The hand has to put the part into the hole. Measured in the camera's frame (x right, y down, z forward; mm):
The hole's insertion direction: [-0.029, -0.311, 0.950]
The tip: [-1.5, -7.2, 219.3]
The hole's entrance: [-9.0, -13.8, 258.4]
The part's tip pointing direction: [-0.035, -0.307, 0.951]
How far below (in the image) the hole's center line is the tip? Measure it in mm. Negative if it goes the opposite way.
-5.8
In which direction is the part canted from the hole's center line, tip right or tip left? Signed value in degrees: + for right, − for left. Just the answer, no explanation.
-0.3
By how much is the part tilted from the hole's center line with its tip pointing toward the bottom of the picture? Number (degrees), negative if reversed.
0.2
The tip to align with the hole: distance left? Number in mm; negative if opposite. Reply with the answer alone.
6.3
